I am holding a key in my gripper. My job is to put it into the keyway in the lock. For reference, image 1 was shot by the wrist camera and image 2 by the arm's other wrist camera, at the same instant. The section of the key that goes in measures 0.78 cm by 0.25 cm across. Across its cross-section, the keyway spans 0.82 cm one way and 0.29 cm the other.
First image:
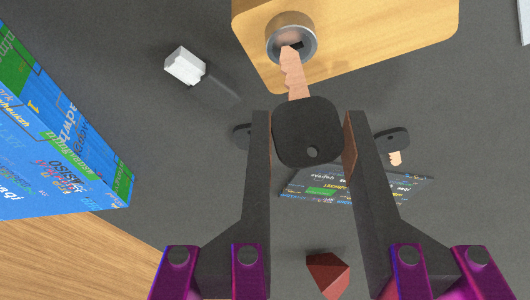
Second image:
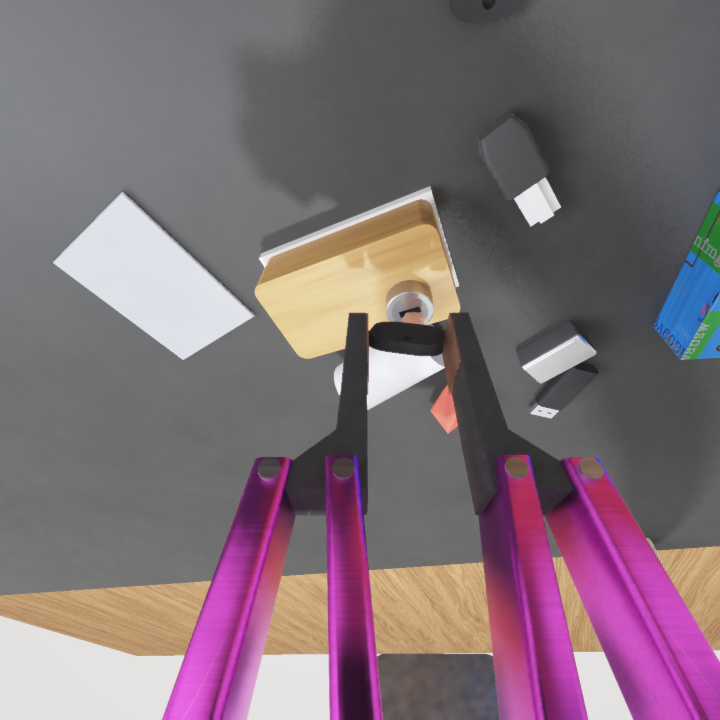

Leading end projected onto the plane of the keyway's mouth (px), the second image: (416, 314)
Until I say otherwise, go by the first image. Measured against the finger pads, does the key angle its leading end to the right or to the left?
Left
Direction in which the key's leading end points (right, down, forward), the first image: [-0.23, -0.96, 0.18]
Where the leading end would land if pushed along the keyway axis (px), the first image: (284, 46)
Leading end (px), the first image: (284, 47)
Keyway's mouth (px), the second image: (409, 312)
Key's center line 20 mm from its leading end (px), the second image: (410, 328)
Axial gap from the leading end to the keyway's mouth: 0.9 mm
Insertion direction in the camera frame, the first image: [-0.05, -0.82, 0.57]
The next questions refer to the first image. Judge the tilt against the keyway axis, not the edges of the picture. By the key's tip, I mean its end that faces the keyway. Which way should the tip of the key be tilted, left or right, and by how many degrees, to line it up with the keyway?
Right, 7 degrees
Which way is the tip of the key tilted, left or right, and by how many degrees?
Left, 7 degrees
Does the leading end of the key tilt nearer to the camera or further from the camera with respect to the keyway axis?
Nearer
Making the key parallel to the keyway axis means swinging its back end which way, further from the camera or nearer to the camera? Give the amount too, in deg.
Nearer, 25 deg
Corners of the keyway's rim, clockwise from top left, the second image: (398, 312), (419, 306), (421, 311), (400, 318)
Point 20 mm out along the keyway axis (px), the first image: (297, 89)
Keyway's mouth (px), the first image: (291, 47)
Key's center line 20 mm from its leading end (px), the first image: (298, 102)
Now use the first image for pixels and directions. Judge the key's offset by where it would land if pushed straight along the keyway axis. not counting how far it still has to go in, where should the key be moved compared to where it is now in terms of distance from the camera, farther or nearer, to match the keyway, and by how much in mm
farther, 1.2 mm
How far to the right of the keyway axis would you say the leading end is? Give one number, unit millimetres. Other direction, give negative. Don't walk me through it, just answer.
-2.4
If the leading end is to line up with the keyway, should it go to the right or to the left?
Right
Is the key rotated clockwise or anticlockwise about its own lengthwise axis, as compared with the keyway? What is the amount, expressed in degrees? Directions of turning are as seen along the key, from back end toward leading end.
Clockwise, 23 deg
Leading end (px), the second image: (416, 315)
